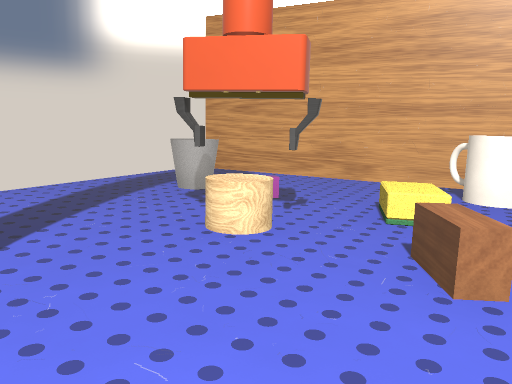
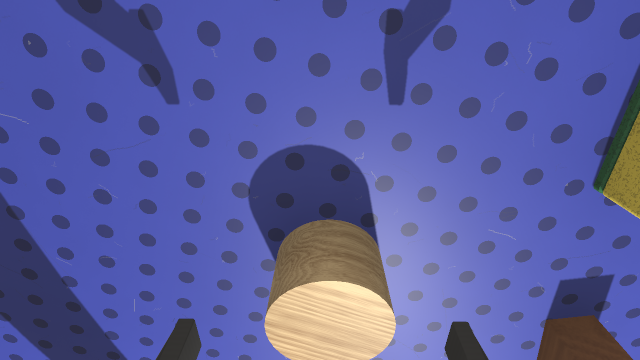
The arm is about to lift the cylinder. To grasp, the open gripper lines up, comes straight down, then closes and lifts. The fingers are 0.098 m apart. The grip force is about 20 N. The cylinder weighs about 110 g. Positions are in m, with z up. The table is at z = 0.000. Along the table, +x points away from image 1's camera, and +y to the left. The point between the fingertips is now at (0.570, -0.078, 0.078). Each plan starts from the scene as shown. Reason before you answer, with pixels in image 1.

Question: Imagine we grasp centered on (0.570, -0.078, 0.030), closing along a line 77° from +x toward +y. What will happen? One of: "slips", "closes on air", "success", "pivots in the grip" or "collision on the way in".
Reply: Open fingertips: (202, 189) and (288, 194)
Their height above the table: 0.030 m
Way in: clear.
The fingers overlap it by 0.020 m from their tips.
They meet a corner or a slope.
That's too steep for friction to hold.
Answer: slips

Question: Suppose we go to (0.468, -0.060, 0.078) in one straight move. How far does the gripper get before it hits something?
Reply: Path of the gripper's tip: (245, 148) to (221, 153)
Height above the table: 0.078 m to 0.078 m
Nothing is in the way.
Answer: All the way

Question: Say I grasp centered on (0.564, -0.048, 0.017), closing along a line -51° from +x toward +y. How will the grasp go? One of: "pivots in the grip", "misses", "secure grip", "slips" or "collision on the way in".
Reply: Open fingertips: (176, 209) and (252, 200)
Their height above the table: 0.017 m
Way in: clear.
The fingers overlap it by 0.034 m from their tips.
They meet a corner or a slope.
That's too steep for friction to hold.
Answer: slips

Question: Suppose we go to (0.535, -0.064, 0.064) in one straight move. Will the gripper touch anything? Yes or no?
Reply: Path of the gripper's tip: (245, 148) to (230, 163)
Height above the table: 0.078 m to 0.064 m
Nothing is in the way.
Answer: No

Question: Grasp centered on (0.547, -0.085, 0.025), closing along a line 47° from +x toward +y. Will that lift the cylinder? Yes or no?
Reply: Open fingertips: (219, 194) and (287, 207)
Their height above the table: 0.025 m
Way in: clear.
The fingers overlap it by 0.025 m from their tips.
Width at the pads: 0.065 m
Once gripped, the pads press on it about 15° from head-on.
Weight: about 110 g
Center of mass: (239, 201), 0.017 m horizontally from the middle of where it's gripped
The pads can hold that.
Answer: Yes

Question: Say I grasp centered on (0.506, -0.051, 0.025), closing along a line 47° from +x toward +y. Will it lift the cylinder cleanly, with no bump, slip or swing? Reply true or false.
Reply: Open fingertips: (182, 200) and (251, 215)
Their height above the table: 0.025 m
Way in: clear.
The fingers overlap it by 0.025 m from their tips.
They only catch its edge, so the first finger pushes it aside.
Answer: false

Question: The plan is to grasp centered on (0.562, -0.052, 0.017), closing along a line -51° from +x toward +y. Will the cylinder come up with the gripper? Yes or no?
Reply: Open fingertips: (180, 209) and (255, 200)
Their height above the table: 0.017 m
Way in: clear.
The fingers overlap it by 0.034 m from their tips.
They meet a corner or a slope.
That's too steep for friction to hold.
Answer: No
